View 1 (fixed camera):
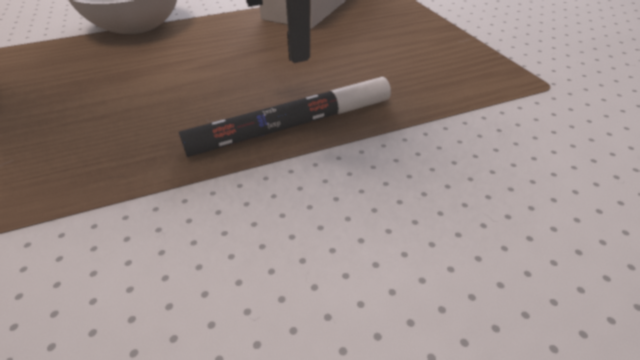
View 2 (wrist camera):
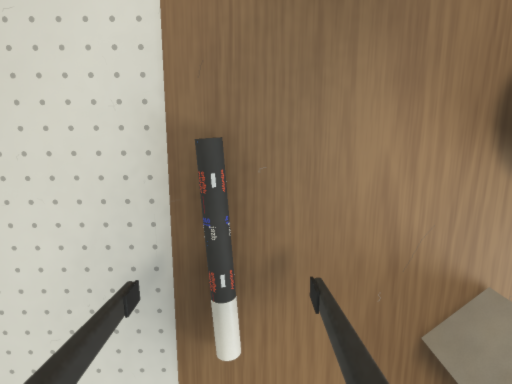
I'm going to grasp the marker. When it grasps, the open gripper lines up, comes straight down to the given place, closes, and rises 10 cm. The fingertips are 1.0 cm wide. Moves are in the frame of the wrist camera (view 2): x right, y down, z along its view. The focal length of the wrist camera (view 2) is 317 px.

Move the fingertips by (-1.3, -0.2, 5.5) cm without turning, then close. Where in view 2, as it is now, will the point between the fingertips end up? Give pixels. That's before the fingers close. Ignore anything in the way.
(213, 257)

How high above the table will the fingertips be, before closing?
0.6 cm

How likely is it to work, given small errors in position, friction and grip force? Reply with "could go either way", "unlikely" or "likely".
likely

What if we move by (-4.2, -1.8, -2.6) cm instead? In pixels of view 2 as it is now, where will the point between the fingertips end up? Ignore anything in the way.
(103, 261)

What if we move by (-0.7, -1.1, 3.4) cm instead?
(217, 249)

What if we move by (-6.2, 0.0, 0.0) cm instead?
(88, 287)

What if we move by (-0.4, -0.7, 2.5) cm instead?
(222, 261)
